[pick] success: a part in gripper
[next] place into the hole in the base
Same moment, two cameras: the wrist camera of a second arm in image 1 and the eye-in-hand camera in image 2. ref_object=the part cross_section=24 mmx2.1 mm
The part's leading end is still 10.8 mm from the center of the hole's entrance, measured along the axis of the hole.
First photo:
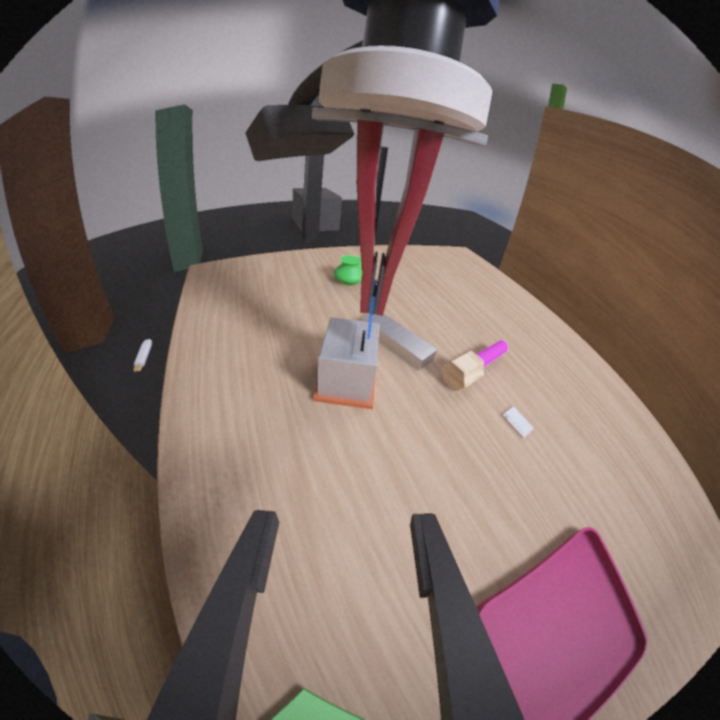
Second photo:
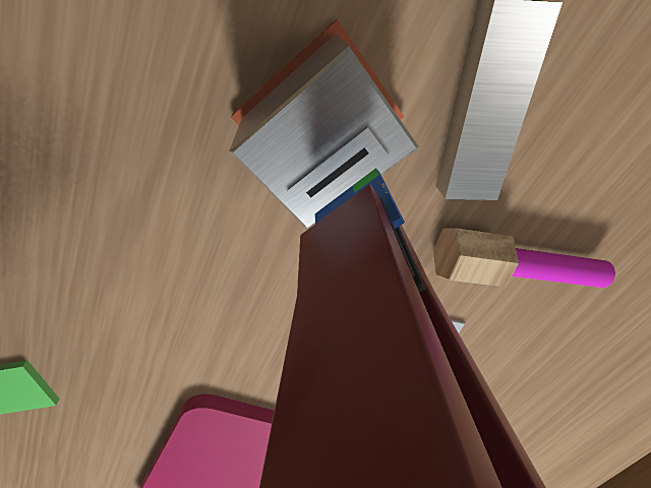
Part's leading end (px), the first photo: x=369, y=328
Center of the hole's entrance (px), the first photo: x=363, y=340
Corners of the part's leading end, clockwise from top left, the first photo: x=368, y=318, x=371, y=319, x=369, y=339, x=366, y=339
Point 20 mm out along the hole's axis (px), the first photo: x=366, y=317
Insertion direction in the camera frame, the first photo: [-0.11, 0.73, 0.68]
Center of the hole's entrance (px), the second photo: x=336, y=173
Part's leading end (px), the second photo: x=346, y=193
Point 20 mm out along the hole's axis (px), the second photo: x=343, y=200
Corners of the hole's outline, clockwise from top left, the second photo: x=305, y=192, x=364, y=147, x=369, y=153, x=310, y=197
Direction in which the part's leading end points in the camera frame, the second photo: [-0.05, -0.51, 0.86]
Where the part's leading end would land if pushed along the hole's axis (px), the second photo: x=342, y=179
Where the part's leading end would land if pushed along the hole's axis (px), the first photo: x=367, y=340

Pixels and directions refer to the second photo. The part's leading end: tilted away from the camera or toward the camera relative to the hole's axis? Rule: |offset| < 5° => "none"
none

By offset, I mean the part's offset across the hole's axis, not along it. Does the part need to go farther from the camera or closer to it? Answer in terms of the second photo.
Closer to the camera, by 3 mm.

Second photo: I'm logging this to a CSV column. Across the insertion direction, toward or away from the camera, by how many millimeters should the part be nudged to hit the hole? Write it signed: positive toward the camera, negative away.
3
